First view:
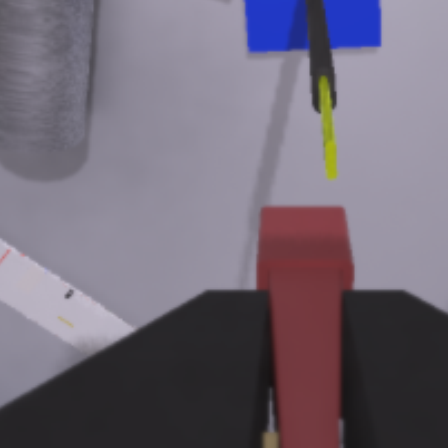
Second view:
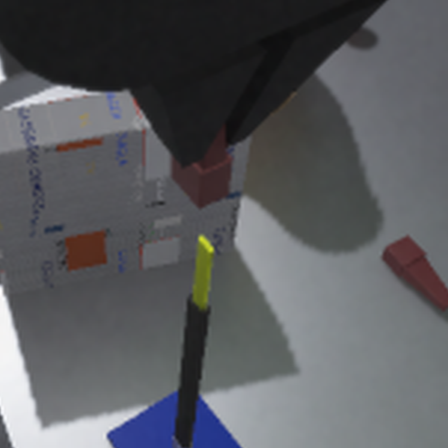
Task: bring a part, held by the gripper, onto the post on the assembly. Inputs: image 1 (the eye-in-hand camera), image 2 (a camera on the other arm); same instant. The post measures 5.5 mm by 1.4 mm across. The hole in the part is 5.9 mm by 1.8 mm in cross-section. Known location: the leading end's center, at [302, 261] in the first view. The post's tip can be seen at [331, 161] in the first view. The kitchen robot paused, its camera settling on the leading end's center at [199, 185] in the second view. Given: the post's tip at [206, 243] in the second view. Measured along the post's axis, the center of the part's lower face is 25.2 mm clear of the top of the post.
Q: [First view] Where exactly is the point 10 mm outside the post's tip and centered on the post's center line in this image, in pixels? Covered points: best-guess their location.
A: [334, 194]
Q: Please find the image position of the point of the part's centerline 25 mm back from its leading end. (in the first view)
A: [308, 425]
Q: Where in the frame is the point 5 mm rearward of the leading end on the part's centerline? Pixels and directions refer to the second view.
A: [200, 170]
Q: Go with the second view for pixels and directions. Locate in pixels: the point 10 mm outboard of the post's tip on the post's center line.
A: [209, 219]
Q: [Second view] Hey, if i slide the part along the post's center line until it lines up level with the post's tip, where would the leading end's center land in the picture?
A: [192, 250]
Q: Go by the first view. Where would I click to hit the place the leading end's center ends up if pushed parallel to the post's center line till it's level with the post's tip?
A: [300, 161]
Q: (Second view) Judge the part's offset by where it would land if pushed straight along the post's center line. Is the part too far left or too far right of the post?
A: left
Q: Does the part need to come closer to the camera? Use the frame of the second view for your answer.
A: No.
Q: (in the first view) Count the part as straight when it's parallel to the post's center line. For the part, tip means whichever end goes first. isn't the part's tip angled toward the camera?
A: no
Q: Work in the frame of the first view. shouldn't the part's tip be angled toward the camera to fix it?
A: yes
